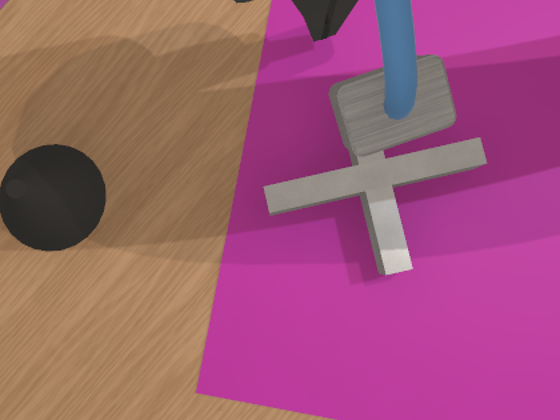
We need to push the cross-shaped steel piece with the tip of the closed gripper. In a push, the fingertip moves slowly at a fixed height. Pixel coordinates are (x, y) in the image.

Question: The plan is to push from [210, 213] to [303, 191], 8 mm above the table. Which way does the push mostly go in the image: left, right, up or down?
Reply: right

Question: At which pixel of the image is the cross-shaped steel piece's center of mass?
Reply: [372, 177]

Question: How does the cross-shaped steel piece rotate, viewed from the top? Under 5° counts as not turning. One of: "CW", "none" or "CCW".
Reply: none
